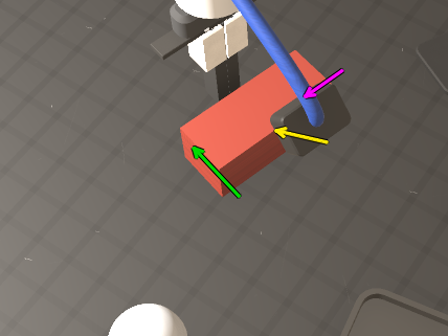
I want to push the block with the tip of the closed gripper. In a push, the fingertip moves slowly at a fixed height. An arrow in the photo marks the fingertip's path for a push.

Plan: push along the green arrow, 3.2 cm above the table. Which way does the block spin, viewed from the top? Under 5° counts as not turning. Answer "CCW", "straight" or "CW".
CW
